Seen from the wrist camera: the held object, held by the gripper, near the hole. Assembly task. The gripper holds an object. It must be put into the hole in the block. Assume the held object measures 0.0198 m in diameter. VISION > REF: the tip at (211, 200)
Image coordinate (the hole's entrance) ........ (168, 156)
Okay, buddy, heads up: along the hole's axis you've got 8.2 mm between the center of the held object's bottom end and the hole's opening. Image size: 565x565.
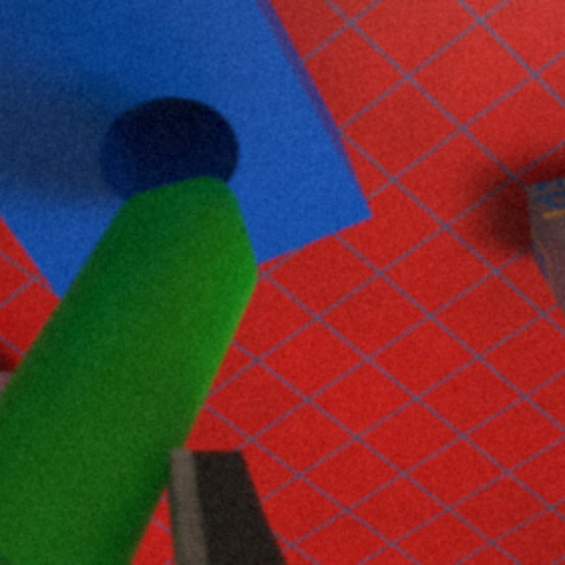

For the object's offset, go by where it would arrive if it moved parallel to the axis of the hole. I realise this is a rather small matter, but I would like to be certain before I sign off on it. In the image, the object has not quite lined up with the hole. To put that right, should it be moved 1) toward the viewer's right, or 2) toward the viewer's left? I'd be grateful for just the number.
2
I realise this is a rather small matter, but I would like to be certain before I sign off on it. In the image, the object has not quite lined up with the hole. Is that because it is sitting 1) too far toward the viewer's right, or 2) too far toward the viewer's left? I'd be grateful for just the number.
1
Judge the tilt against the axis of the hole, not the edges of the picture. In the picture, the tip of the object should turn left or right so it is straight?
left
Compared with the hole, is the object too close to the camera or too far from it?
Too far
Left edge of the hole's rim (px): (99, 168)
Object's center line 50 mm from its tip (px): (57, 484)
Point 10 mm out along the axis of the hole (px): (176, 200)
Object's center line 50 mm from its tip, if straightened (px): (278, 520)
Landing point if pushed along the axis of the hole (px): (203, 164)
